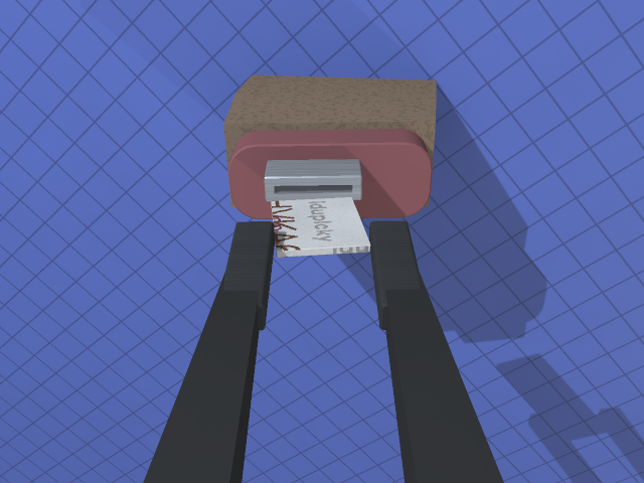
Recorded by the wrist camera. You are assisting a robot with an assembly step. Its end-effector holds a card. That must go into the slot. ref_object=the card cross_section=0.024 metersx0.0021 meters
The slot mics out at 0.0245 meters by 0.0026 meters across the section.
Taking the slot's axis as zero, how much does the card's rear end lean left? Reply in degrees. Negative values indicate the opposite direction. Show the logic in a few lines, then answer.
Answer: Leading end at [311, 202]
30 mm back along its center line: [323, 247]
If it were straight, that would be at [310, 253]
The difference has a component of 12.8 px right
At about 3.9 px/mm, that's 12.8 / 3.9 = 3.3 mm
Its rear end leans asin(3.3 / 30) = 6° that way, so its leading end points left
So: -6
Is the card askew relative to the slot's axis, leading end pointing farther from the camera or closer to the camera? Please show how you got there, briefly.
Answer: Leading end at [311, 202]
30 mm back along its center line: [323, 247]
If it were straight, that would be at [310, 253]
The difference has a component of 5.6 px closer to the camera
At about 3.37 px/mm, that's 5.6 / 3.37 = 1.7 mm
Its rear end leans asin(1.7 / 30) = 3° that way, so its leading end points farther from the camera
So: farther
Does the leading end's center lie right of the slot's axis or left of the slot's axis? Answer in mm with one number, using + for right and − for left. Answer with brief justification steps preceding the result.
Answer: Leading end at [311, 202], slot at [313, 189]
Gap along the axis ≈ 11.2 mm
Pushed straight in, it lands at [312, 186]
Its miss has a component of 1.4 px left
Scale that way ≈ 3.2 px/mm
Offset = 1.4 / 3.2 = 0.4 mm
So: -0.4
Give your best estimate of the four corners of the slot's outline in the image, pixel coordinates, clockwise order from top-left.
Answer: [273, 185], [352, 184], [352, 192], [274, 193]
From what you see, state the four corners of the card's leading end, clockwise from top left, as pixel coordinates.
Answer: [271, 200], [351, 196], [351, 203], [271, 207]
